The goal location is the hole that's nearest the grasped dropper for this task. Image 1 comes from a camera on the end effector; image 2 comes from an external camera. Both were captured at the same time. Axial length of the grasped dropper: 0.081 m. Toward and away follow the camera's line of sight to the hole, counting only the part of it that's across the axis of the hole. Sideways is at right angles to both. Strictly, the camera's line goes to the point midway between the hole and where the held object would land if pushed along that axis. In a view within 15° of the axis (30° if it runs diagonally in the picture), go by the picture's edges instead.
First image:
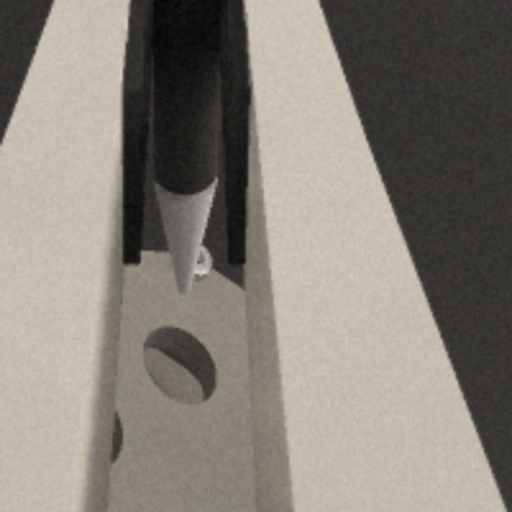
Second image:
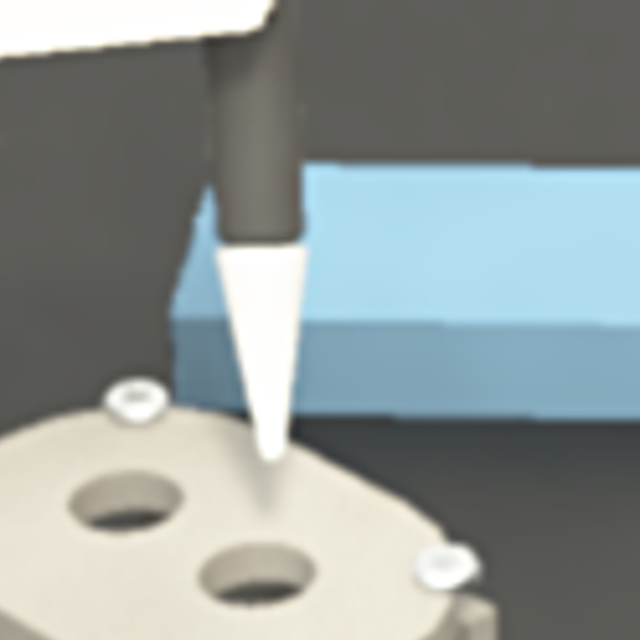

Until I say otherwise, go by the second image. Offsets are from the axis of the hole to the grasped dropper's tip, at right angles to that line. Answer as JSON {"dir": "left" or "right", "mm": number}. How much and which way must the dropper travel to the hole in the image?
{"dir": "left", "mm": 2}
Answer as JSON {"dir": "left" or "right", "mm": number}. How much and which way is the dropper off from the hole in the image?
{"dir": "right", "mm": 2}
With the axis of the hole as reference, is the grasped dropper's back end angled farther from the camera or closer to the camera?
Farther
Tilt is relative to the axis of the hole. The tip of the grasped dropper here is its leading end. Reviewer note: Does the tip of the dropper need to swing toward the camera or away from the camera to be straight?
The tip needs to swing 25° away from the camera.
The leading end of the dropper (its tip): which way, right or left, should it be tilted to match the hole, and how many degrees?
Right, 2°
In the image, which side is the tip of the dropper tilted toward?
Left
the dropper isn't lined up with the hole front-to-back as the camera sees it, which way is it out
back, away from the camera
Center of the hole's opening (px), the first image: (180, 364)
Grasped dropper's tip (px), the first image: (184, 289)
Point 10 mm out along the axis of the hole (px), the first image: (215, 306)
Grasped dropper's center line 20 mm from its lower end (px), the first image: (185, 153)
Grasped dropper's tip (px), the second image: (272, 455)
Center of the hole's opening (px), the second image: (257, 574)
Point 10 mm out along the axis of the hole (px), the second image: (247, 468)
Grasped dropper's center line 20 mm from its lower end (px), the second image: (259, 202)
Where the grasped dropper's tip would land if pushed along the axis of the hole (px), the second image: (280, 549)
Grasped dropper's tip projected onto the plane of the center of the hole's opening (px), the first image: (153, 341)
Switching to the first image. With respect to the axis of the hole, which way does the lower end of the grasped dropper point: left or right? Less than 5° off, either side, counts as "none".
Right
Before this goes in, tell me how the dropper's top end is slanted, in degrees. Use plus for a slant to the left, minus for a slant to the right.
+22°
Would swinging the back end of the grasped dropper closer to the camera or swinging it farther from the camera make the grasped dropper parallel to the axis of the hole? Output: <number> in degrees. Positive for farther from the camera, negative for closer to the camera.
11
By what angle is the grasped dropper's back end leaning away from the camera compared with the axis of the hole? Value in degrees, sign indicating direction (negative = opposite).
-11
